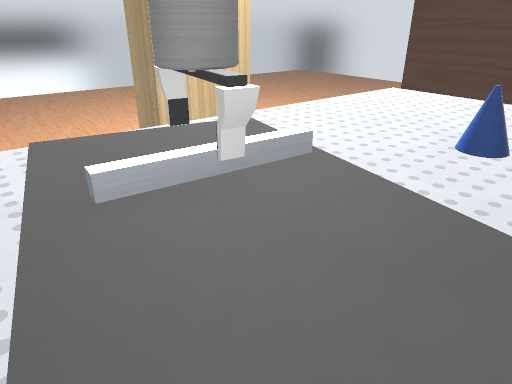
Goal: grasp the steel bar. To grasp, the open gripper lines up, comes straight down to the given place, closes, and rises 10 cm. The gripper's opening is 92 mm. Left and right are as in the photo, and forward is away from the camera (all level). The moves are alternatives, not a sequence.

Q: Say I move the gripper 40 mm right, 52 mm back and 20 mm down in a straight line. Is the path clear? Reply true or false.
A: false

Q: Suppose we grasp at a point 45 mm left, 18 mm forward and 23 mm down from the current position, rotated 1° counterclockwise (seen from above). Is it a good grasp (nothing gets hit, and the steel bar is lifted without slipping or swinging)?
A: No.

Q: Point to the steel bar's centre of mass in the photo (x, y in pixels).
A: (215, 158)

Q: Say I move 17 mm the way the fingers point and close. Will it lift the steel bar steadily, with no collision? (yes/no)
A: yes

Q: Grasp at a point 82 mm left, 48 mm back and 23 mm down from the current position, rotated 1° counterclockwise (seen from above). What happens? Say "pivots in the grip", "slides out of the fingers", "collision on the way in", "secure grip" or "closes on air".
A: closes on air
